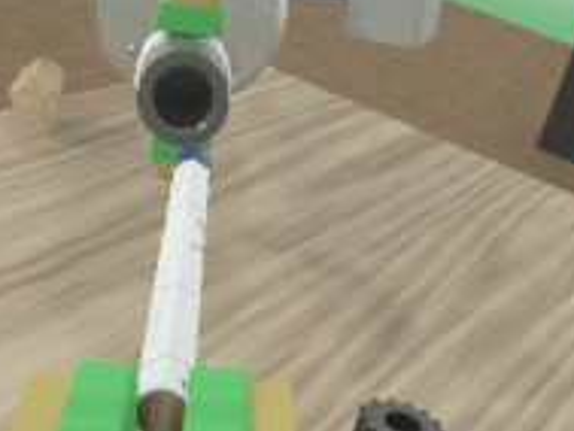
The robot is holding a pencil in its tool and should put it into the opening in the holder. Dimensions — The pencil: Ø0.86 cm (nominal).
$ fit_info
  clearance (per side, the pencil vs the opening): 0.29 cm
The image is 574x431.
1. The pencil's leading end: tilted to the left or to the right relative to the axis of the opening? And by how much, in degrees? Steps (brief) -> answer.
Leading end at [193, 161]
50 mm back along its center line: [184, 235]
If it were straight, that would be at [195, 219]
The difference has a component of 11.2 px to the left
At about 5.35 px/mm, that's 11.2 / 5.35 = 2.1 mm
Its tail end leans asin(2.1 / 50) = 2° that way, so its leading end points to the right
Answer: 2° right
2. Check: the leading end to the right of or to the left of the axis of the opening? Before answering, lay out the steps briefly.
Leading end at [193, 161], opening at [183, 99]
Gap along the axis ≈ 19.8 mm
Pushed straight in, it lands at [193, 144]
Its miss has a component of 8.1 px to the right
Scale that way ≈ 4.16 px/mm
Offset = 8.1 / 4.16 = 1.9 mm
Answer: right
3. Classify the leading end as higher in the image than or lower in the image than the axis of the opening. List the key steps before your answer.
Leading end at [193, 161], opening at [183, 99]
Gap along the axis ≈ 19.8 mm
Pushed straight in, it lands at [193, 144]
Its miss has a component of 45.0 px toward the bottom of the picture
Scale that way ≈ 4.25 px/mm
Offset = 45.0 / 4.25 = 10.6 mm
Answer: lower
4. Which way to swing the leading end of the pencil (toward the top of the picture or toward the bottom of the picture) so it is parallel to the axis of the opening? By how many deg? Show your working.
Leading end at [193, 161]
50 mm back along its center line: [184, 235]
If it were straight, that would be at [195, 219]
The difference has a component of 15.9 px toward the bottom of the picture
At about 5.25 px/mm, that's 15.9 / 5.25 = 3.0 mm
Its tail end leans asin(3.0 / 50) = 3° that way, so its leading end points toward the top of the picture
Answer: 3° down
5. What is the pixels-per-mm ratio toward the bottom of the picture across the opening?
4.3
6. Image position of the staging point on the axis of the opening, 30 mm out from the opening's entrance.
[183, 122]
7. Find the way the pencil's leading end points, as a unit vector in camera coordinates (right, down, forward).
[-0.03, -0.50, 0.87]
